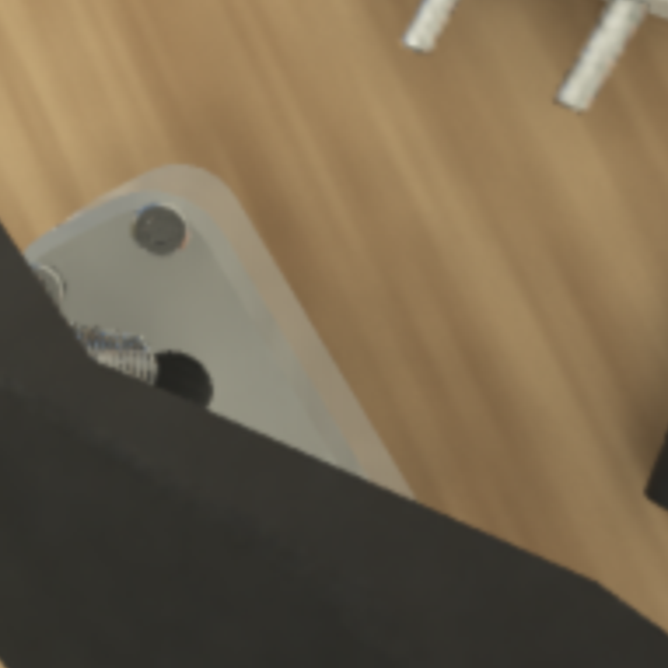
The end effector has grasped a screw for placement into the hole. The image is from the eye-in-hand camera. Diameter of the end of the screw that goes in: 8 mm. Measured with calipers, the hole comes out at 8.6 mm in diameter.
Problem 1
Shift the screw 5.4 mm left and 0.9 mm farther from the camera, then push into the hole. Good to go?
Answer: Not yet. That move goes the wrong way. Tilt the screw's tail end 30° right and 7° farther from the camera, pivoting on its tip. Move the screw 5.4 mm right and 0.9 mm farther from the camera. Then guide it straight in.
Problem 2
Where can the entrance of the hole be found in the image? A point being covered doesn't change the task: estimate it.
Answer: [173, 386]
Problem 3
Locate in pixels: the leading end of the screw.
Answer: [127, 367]
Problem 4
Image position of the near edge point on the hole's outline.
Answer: [187, 354]
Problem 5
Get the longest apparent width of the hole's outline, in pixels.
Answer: 80
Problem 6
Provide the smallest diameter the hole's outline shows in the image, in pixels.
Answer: 70
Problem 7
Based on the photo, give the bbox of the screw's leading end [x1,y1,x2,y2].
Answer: [98, 334, 157, 401]
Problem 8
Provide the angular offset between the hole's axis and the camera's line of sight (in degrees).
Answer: 17
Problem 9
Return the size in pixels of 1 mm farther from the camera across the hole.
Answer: 8.2
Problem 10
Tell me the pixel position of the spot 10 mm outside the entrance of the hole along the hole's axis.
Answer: [165, 412]
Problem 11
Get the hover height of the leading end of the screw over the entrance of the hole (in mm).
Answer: 3.5
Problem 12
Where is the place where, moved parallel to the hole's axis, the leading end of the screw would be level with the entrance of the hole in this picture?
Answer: [131, 360]
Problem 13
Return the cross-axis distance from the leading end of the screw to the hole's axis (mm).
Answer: 5.5
